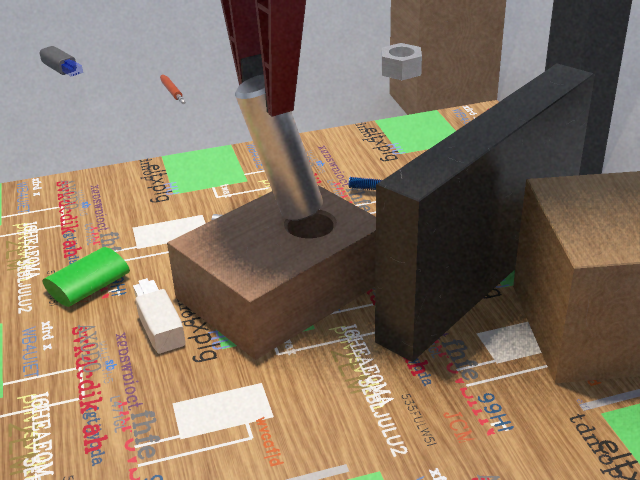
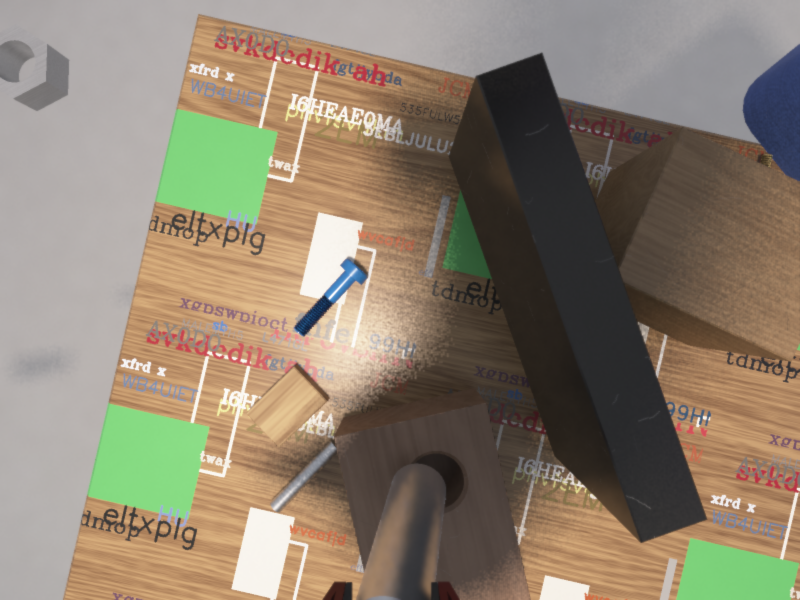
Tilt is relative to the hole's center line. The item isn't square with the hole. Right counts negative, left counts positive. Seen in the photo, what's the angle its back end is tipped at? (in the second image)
11°
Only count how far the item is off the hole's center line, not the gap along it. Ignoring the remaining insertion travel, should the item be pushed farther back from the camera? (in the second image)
Yes.
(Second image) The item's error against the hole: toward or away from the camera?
Toward
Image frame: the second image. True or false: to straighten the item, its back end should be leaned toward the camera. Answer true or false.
true
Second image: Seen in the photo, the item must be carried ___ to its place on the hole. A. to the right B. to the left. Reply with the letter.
A
